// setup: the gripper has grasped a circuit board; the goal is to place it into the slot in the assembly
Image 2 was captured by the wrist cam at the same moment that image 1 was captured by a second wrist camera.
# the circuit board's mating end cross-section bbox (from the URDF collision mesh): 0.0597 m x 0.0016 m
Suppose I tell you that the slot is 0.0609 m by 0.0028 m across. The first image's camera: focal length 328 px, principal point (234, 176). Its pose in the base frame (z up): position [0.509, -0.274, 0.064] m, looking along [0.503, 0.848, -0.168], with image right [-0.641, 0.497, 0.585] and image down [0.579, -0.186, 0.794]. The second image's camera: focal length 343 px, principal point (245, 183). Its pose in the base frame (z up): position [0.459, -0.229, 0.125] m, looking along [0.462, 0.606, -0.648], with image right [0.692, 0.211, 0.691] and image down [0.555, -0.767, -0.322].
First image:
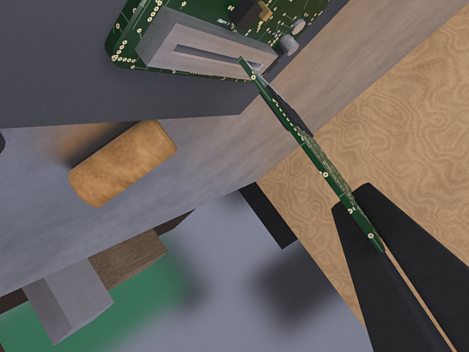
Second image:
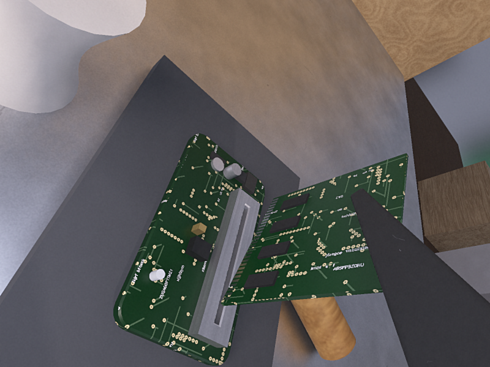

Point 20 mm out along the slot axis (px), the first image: (257, 99)

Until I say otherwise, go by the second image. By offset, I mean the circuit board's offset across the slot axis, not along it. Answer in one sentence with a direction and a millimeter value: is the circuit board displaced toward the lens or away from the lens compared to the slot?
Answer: It is displaced 5 mm toward the lens.

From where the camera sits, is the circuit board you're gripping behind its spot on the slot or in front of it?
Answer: In front
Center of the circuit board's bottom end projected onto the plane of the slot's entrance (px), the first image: (236, 47)
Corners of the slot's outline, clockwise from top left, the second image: (245, 204), (249, 207), (219, 325), (214, 322)
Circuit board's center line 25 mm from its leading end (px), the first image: (305, 136)
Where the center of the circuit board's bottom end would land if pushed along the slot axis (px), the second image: (224, 252)

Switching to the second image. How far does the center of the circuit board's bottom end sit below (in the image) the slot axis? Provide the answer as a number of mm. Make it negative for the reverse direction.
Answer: -4

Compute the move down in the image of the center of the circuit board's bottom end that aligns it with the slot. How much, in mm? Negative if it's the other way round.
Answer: 4
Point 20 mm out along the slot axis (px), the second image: (265, 249)

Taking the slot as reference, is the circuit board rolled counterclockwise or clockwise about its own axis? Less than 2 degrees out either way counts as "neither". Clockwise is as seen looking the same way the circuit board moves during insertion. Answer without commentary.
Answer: Clockwise
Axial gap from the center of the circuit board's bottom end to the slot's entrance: 18 mm
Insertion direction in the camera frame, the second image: [-0.69, 0.32, 0.65]
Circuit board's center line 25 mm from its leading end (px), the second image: (298, 233)
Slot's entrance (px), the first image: (226, 60)
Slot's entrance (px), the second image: (234, 258)

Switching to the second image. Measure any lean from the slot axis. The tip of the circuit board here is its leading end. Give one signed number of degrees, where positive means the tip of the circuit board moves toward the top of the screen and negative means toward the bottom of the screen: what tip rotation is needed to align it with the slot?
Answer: -2

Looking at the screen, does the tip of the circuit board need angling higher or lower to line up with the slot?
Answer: Lower
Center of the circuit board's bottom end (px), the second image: (251, 244)
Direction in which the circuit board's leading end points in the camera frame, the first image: [-0.55, -0.81, 0.17]
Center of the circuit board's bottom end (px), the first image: (264, 82)
